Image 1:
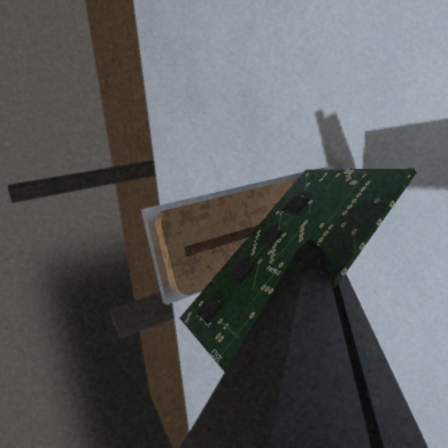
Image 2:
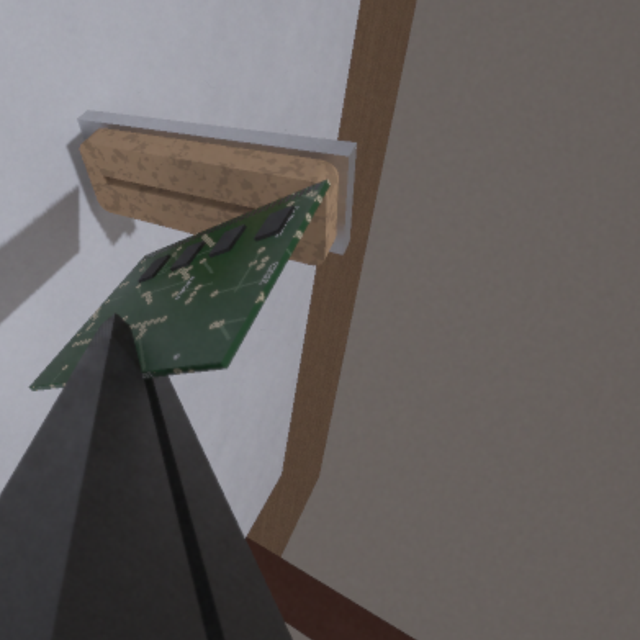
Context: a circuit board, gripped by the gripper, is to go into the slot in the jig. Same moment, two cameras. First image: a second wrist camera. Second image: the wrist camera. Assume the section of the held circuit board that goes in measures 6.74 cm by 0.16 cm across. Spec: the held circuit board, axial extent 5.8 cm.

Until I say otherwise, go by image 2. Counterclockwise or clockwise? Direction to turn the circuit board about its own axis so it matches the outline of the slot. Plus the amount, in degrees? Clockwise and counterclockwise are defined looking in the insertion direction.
clockwise, 34°
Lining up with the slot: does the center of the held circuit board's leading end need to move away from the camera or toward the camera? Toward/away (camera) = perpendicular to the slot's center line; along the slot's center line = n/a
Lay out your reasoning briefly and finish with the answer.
Image 2: leading end at [221, 225], slot at [191, 199]
Image 1: leading end at [249, 238], slot at [272, 225]
Let g be the gap along the axis, d the offset away from image 2's camera, and s the offset to the right in image 2
s ≈ 11.5 mm
In image 2 it looks 0.9 mm out along the axis: 0.77 g + 0.64 d - 0.03 s = 0.9
In image 1 it looks 4.1 mm across the axis (down is positive): -0.92 d - 0.38 s = 4.1
Solving: g = 9.3 mm, d = -9.2 mm
Final answer: away
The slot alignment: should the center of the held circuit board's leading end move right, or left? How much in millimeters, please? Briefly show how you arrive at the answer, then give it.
Leading end at [221, 225], slot at [191, 199]
Gap along the axis ≈ 9.2 mm
Pushed straight in, it lands at [235, 205]
Its miss has a component of 38.8 px right
Scale that way ≈ 3.38 px/mm
Offset = 38.8 / 3.38 = 11.5 mm
Final answer: left, 11.5 mm
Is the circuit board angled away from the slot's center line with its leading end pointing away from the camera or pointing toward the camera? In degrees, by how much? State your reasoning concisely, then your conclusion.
If it were straight, the circuit board would be seen about 51° from end-on
It's seen about 43° from end-on
Its tail end leans 51 - 43 = 8° toward the camera, so its leading end points away from the camera
Final answer: away, 8°
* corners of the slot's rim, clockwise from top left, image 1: [184, 246], [340, 200], [341, 208], [186, 256]
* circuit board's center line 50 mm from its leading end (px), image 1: [325, 265]
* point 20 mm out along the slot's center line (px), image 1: [298, 223]
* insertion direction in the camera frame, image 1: [-0.55, 0.14, 0.82]
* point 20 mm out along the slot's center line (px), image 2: [158, 241]
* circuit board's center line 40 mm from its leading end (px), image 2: [147, 322]
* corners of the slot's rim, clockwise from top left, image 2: [102, 175], [304, 218], [304, 228], [105, 184]
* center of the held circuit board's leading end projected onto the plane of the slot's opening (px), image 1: [238, 239]
